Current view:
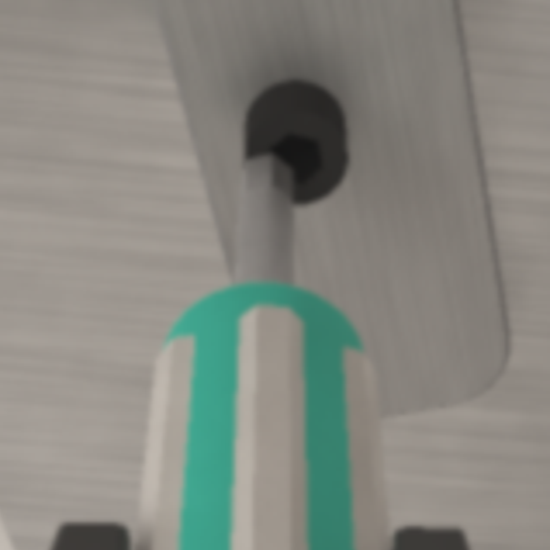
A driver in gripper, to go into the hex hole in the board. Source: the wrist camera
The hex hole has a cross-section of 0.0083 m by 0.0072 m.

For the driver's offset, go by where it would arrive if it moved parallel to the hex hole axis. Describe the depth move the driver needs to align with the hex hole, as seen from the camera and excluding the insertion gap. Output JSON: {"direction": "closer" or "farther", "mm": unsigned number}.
{"direction": "closer", "mm": 2.4}
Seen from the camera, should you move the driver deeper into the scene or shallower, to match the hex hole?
Shallower
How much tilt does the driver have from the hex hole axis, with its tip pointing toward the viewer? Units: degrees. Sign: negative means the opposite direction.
0
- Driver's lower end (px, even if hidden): (266, 175)
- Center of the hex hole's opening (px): (296, 159)
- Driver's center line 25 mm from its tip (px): (265, 268)
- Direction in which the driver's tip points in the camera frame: [-0.02, -0.60, 0.80]
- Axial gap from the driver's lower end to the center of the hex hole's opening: 0.1 mm
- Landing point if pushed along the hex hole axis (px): (266, 174)
